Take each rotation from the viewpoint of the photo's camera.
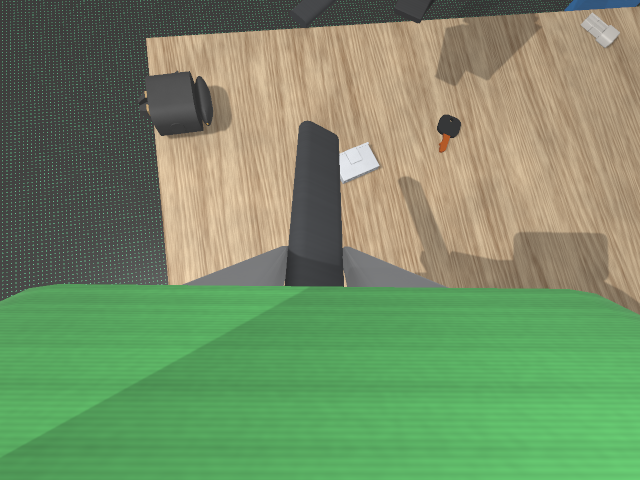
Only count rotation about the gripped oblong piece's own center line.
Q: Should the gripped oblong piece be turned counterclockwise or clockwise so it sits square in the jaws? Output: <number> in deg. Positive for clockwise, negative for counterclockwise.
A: -30
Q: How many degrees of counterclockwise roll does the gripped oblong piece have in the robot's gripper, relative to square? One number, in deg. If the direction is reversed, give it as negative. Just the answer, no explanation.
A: -30
